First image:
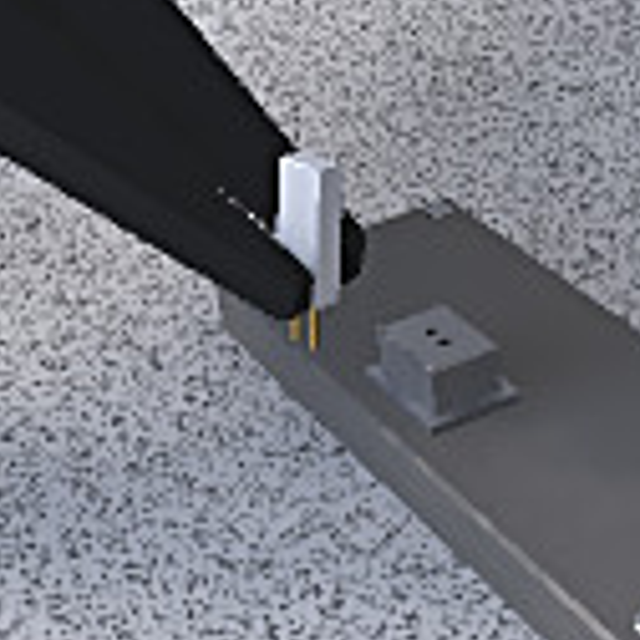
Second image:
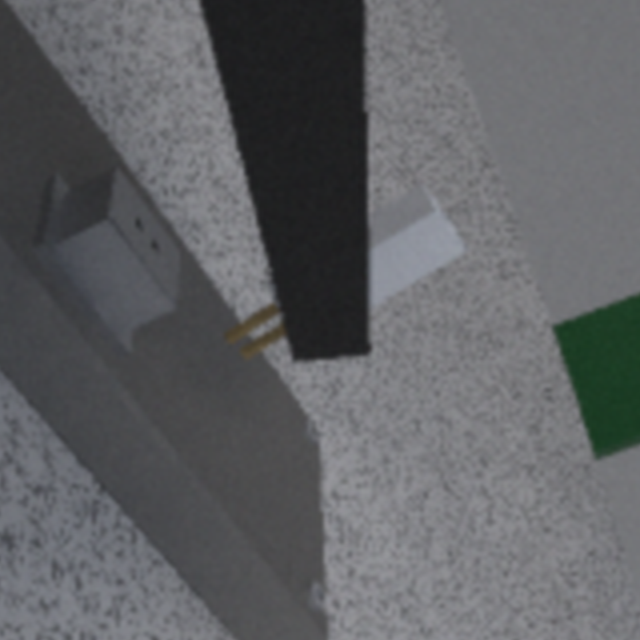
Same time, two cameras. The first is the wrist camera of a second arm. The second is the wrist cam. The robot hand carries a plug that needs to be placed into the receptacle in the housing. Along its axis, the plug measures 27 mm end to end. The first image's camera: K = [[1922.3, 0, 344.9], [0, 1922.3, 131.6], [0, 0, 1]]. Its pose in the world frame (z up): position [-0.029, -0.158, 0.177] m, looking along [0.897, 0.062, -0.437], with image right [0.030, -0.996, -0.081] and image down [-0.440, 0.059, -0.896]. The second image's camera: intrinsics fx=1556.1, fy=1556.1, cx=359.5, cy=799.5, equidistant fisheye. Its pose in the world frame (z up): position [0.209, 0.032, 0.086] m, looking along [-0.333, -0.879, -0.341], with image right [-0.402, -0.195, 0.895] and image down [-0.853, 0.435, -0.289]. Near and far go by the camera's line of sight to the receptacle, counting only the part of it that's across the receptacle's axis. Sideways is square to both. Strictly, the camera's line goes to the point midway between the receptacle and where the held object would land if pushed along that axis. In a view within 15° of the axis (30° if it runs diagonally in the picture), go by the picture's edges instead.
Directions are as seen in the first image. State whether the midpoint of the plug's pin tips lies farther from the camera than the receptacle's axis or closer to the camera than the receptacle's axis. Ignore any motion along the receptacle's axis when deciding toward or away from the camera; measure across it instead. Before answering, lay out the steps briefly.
The first image: tip at (305, 343), receptacle at (438, 336)
The second image: tip at (235, 347), receptacle at (148, 236)
Let g be the gap along the axis, d the offset away from the first image's camera, and s the offset to the right in the first image
s ≈ -19.3 mm
In the first image it looks 0.2 mm out along the axis: 0.85 g + 0.53 d + 0.02 s = 0.2
In the second image it looks 15.4 mm across the axis (down is positive): -1.0 d - 0.01 s = 15.4
Solving: g = 10.2 mm, d = -15.2 mm
Answer: Closer
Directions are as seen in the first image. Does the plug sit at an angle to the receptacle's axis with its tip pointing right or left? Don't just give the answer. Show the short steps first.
Tip at (305, 343)
20 mm back along its center line: (309, 210)
If it were straight, that would be at (292, 219)
The difference has a component of 17.1 px right
At about 7.27 px/mm, that's 17.1 / 7.27 = 2.4 mm
Its tail end leans asin(2.4 / 20) = 7° that way, so its tip points left
Answer: Left
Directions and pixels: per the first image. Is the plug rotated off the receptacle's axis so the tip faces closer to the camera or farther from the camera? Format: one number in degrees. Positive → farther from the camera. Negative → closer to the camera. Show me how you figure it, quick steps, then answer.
If it were straight, the plug would be seen about 58° from end-on
It's seen about 66° from end-on
Its tail end leans 66 - 58 = 8° farther from the camera, so its tip points closer to the camera
Answer: -8
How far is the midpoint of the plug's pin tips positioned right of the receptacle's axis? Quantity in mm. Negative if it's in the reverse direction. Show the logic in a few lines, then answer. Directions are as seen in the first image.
Tip at (305, 343), receptacle at (438, 336)
Gap along the axis ≈ 10.2 mm
Pushed straight in, it lands at (312, 403)
Its miss has a component of 131.1 px left
Scale that way ≈ 6.79 px/mm
Offset = 131.1 / 6.79 = 19.3 mm
Answer: -19.3
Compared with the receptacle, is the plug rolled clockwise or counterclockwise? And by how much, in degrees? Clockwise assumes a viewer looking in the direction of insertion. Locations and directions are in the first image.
Can't tell exactly from this view: somewhere between 5 degrees clockwise and 35 degrees counterclockwise. A closer look or another angle would help.
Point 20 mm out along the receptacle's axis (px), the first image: (429, 220)
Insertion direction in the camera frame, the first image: [0.08, 0.90, 0.44]
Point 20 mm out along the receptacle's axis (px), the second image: (292, 168)
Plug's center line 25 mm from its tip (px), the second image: (428, 227)
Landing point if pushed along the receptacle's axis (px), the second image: (156, 382)
